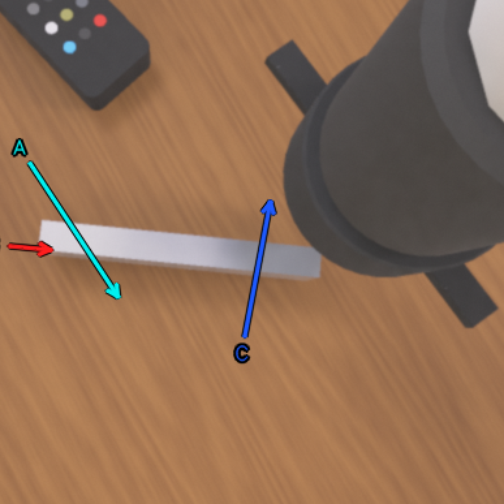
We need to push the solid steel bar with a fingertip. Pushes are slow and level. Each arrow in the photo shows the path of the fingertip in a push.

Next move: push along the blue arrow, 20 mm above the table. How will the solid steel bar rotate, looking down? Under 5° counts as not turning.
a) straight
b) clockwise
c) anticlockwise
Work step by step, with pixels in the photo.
The push goes from (244, 336) to (270, 202).
In the photo, it goes mostly up.
The center of mass is at (179, 251).
The push's line passes right of the center of mass.
Pushing up, right of the center of mass, turns it counterclockwise.
Answer: c
